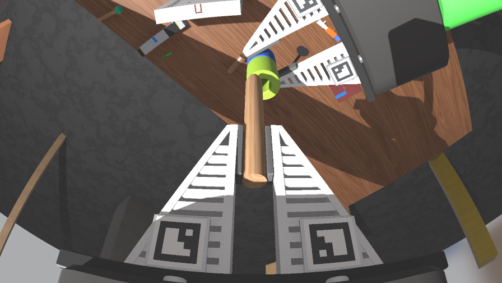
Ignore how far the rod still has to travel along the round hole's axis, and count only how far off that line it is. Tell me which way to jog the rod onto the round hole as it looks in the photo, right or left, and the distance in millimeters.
Right, 5.0 millimeters
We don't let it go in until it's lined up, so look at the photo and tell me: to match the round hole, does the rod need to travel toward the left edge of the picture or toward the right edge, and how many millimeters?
Toward the right edge, 5.0 mm
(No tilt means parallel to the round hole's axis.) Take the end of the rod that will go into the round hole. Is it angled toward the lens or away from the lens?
Toward the lens
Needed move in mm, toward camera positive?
-9.0 mm
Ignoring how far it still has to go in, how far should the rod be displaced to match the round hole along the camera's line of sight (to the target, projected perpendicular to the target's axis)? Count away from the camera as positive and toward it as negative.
+9.0 mm
